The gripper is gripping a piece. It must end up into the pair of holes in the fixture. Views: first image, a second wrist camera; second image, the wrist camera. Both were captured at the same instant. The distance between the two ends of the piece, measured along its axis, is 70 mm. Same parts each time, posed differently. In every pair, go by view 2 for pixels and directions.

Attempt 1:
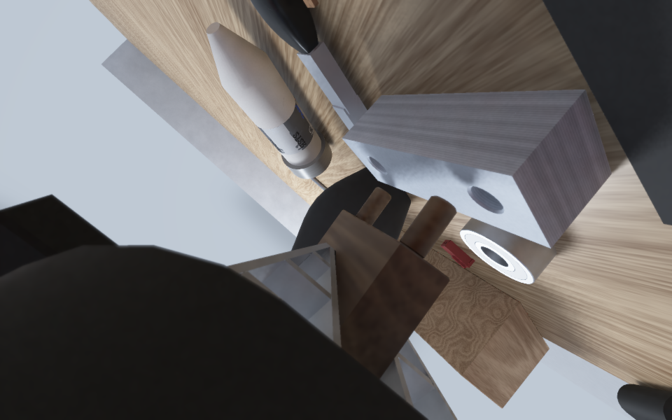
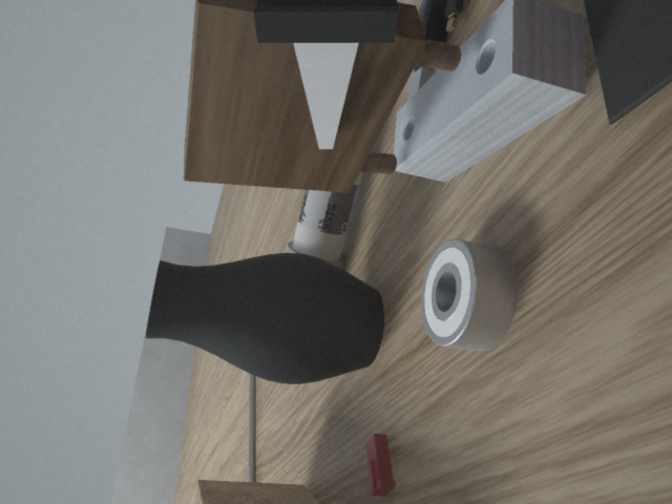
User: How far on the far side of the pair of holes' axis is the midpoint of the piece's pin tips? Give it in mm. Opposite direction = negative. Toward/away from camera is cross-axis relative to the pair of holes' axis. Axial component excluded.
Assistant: +2.0
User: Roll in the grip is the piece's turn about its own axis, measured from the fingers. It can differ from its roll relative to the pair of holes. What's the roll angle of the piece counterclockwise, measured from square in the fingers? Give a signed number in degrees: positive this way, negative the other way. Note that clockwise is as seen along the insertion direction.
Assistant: 0
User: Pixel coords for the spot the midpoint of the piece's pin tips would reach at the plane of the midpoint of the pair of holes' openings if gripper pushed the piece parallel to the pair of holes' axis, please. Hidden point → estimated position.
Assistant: [432, 120]
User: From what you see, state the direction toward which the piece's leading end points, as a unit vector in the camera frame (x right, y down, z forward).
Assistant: [0.96, 0.04, 0.29]

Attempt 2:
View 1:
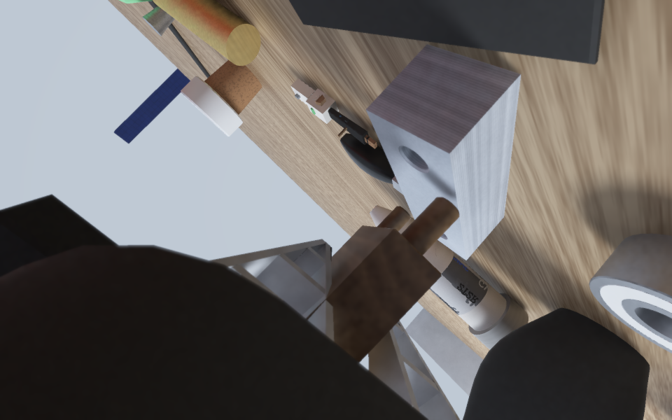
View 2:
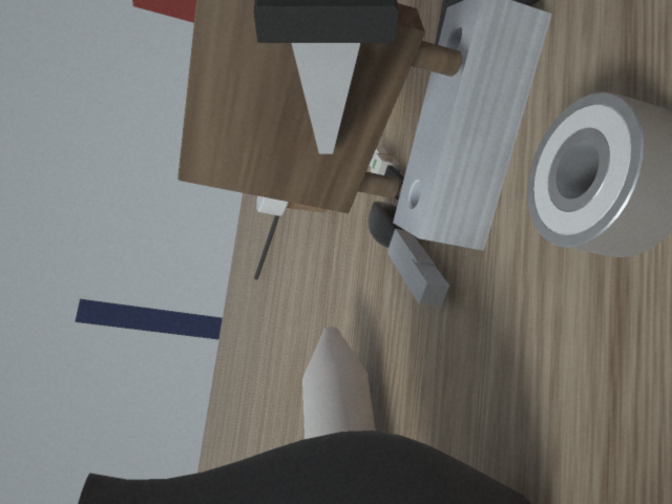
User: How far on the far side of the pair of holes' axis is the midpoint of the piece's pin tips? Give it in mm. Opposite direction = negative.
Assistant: +1.3
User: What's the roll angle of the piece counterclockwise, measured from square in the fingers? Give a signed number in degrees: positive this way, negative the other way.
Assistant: +12
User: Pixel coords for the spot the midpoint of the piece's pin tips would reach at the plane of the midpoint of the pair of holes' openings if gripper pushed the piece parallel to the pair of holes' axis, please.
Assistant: [427, 133]
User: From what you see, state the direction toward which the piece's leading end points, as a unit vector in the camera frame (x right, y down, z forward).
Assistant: [0.96, 0.18, 0.21]

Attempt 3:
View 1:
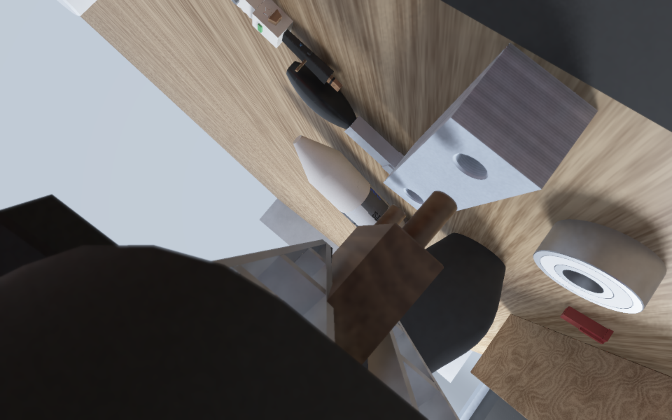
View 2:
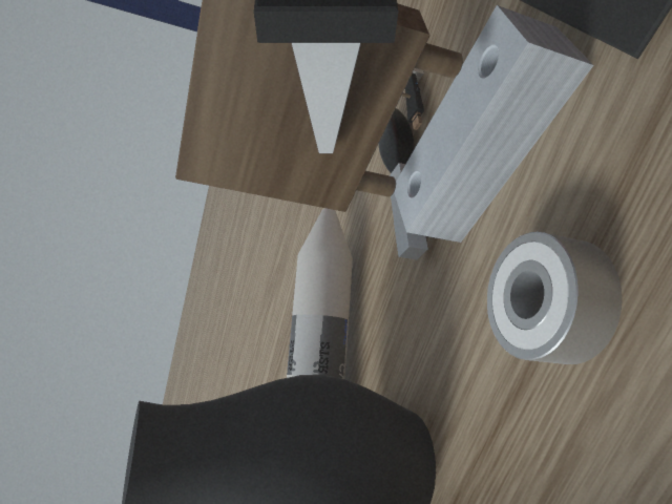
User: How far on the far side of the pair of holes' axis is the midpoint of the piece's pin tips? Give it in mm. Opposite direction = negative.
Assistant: +1.4
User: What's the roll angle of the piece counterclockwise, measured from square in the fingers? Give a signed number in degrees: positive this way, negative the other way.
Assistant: +11
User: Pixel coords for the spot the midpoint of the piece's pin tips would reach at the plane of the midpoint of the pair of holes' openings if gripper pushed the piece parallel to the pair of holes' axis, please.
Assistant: [442, 138]
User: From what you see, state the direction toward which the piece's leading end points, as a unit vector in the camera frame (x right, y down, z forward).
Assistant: [0.95, 0.17, 0.26]

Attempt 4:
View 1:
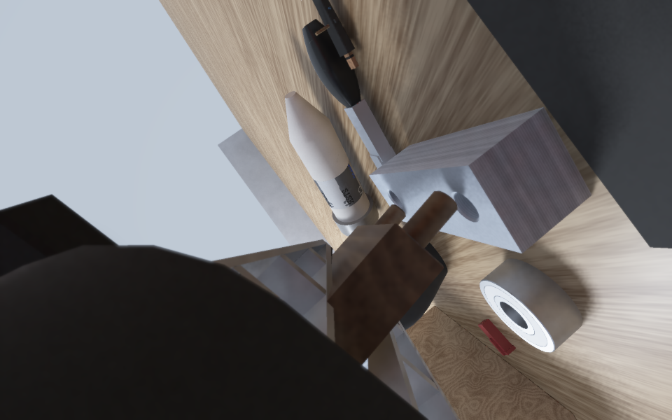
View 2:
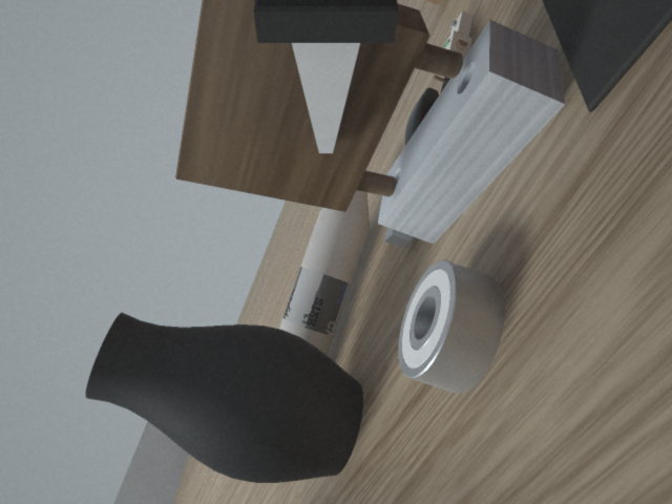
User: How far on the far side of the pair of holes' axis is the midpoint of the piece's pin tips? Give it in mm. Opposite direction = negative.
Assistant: 0.0
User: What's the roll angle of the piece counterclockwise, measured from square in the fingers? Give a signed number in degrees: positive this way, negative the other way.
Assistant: +11
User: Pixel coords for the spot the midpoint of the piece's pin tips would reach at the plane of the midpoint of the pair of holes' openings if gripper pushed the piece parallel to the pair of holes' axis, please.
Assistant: [426, 134]
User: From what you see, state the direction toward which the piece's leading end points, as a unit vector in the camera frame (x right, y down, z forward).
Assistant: [0.95, 0.17, 0.26]

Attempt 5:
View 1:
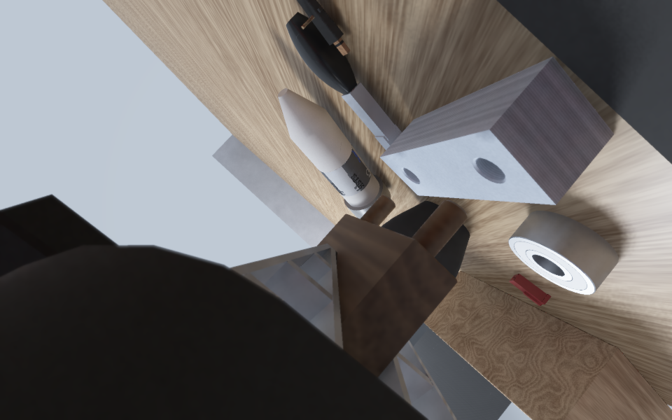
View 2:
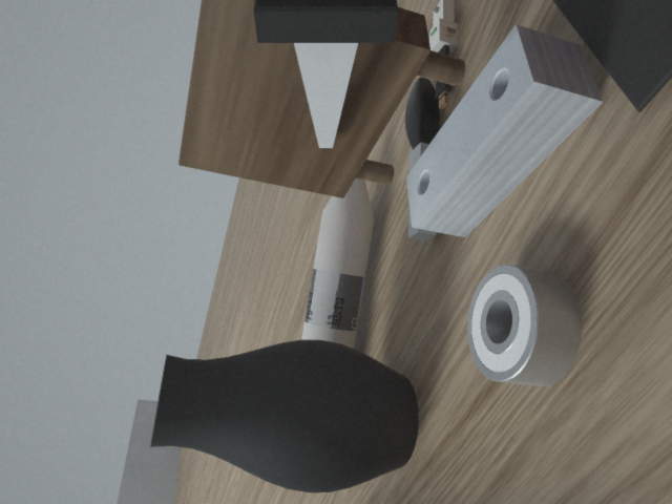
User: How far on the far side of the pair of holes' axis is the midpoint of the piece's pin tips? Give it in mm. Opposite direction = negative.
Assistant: 0.0
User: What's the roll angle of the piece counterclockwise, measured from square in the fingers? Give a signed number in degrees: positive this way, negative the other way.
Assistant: 0
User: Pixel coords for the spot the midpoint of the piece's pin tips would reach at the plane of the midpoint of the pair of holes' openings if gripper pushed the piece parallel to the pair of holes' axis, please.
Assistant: [457, 138]
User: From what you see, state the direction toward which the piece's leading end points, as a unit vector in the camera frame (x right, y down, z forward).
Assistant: [0.95, 0.17, 0.26]
